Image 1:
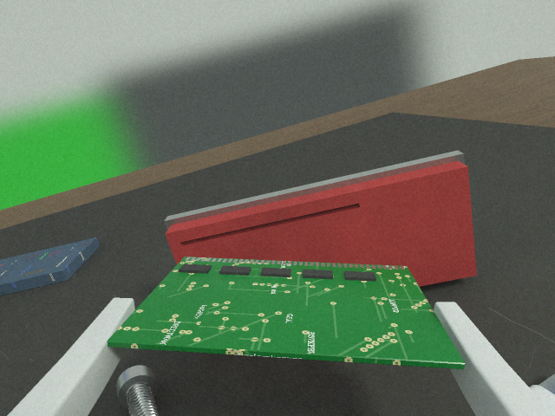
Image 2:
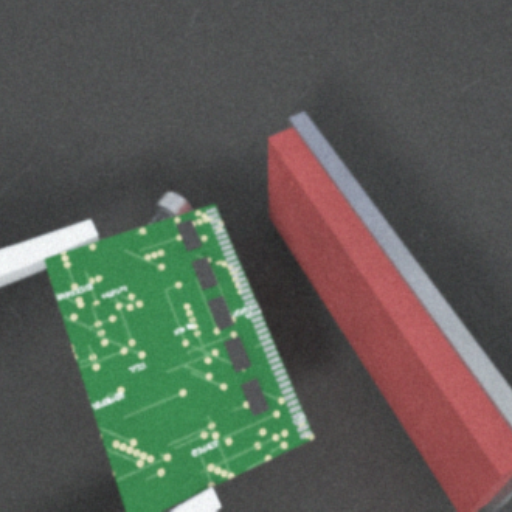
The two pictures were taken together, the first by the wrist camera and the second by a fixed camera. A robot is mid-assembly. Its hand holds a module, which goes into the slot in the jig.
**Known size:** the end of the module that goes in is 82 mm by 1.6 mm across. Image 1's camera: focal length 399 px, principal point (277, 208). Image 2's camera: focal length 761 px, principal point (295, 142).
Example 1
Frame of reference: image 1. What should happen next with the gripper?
Tilt the module's back end 4° right and 7° away from the camera, pivoting on its leading end. Roll it 14° counterclockwise, as seen from its back end. Move the module 10.5 mm left and 1.0 mm toward the camera. Then guide it straight in.
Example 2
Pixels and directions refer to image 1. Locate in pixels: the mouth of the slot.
(268, 225)
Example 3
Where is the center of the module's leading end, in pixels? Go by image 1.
(292, 263)
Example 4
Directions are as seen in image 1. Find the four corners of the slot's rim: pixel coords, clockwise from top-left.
(183, 241), (355, 203), (356, 208), (184, 245)
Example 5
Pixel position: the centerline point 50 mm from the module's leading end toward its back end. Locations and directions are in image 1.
(281, 335)
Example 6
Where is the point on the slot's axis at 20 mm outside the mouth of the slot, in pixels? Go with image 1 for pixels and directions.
(266, 244)
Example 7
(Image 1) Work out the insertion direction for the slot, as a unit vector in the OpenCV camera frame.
[0.02, -0.35, 0.94]
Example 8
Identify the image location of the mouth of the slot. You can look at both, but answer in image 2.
(332, 243)
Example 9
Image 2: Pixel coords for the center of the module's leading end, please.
(261, 314)
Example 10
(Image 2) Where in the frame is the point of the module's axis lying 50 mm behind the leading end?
(111, 373)
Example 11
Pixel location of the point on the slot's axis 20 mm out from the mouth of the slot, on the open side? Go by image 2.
(281, 268)
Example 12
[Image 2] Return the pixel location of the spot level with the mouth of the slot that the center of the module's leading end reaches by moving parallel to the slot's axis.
(347, 271)
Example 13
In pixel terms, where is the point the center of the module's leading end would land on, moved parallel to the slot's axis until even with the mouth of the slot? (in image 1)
(291, 227)
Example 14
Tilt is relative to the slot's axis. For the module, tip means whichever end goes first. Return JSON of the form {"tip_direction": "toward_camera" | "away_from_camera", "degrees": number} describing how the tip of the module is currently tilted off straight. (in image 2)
{"tip_direction": "away_from_camera", "degrees": 6}
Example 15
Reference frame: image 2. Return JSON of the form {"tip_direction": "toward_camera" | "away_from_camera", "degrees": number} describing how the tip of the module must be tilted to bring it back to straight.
{"tip_direction": "toward_camera", "degrees": 6}
